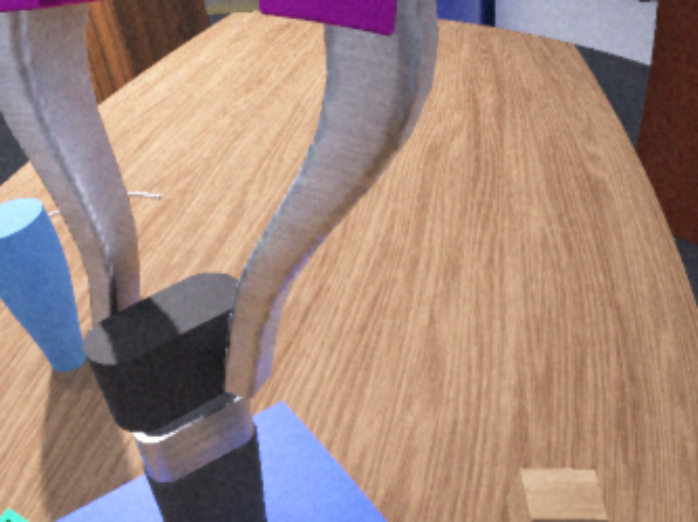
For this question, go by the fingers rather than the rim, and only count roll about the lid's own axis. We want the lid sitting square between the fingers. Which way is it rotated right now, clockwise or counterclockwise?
Right now it's rotated clockwise, by 30°.

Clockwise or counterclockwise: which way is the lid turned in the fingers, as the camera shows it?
clockwise

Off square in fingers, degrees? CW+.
+30°

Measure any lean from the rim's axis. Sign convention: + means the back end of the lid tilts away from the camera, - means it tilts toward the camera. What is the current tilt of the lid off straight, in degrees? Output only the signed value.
+4

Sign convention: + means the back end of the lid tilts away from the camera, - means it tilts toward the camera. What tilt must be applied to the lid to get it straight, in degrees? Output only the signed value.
-4

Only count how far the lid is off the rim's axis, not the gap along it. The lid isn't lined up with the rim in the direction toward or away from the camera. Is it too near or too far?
Too near

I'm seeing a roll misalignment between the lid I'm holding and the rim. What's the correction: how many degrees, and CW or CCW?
2° CW
